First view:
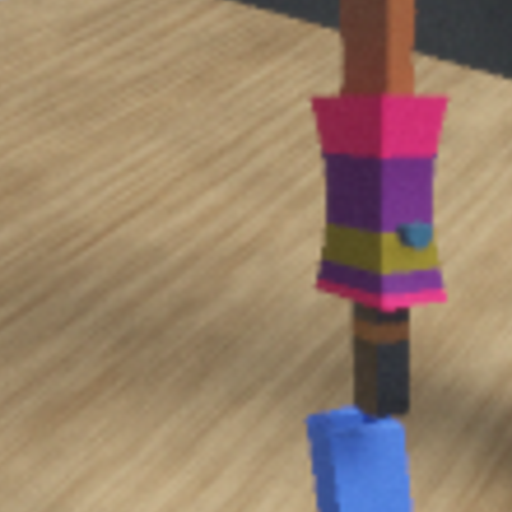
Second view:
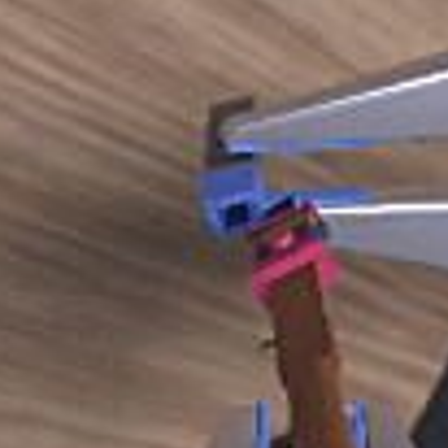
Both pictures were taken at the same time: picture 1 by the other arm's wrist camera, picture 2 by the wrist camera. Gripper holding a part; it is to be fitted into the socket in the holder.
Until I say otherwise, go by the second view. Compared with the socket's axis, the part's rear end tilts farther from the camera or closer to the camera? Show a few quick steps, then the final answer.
Leading end at [282, 209]
50 mm back along its center line: [314, 393]
If it were straight, that would be at [298, 434]
The difference has a component of 38.6 px closer to the camera
At about 8.09 px/mm, that's 38.6 / 8.09 = 4.8 mm
Its rear end leans asin(4.8 / 50) = 6° that way, so its leading end points farther from the camera
So: closer
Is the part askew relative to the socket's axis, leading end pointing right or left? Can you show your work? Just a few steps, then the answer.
Leading end at [282, 209]
50 mm back along its center line: [314, 393]
If it were straight, that would be at [298, 434]
The difference has a component of 15.9 px right
At about 10.19 px/mm, that's 15.9 / 10.19 = 1.6 mm
Its rear end leans asin(1.6 / 50) = 2° that way, so its leading end points left
So: left
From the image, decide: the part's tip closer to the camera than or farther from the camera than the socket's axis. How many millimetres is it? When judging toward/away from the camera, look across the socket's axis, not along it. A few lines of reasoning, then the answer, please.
The second view: leading end at [282, 209], socket at [234, 216]
The first view: leading end at [380, 412], socket at [352, 418]
Let g be the gap along the axis, d the offset away from the second view's camera, and s the offset to the right in the second view
s ≈ 6.8 mm
In the second view it looks -1.2 mm out along the axis: 0.45 g + 0.89 d - 0.05 s = -1.2
In the first view it looks 0.2 mm out along the axis: 0.96 g - 0.01 d - 0.26 s = 0.2
Solving: g = 2.0 mm, d = -2.0 mm
So: closer, 2.0 mm
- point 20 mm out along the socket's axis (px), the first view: [322, 172]
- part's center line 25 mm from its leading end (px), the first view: [376, 68]
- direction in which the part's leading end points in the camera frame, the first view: [0.01, 0.94, 0.33]
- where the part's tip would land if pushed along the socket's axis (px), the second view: [282, 202]
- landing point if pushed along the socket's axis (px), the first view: [382, 437]
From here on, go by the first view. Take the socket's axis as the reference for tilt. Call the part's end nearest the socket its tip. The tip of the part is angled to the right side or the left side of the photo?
It is angled to the left side.
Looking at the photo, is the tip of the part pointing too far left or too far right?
It's pointing too far left.
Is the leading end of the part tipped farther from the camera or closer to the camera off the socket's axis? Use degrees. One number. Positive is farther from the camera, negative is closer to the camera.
2
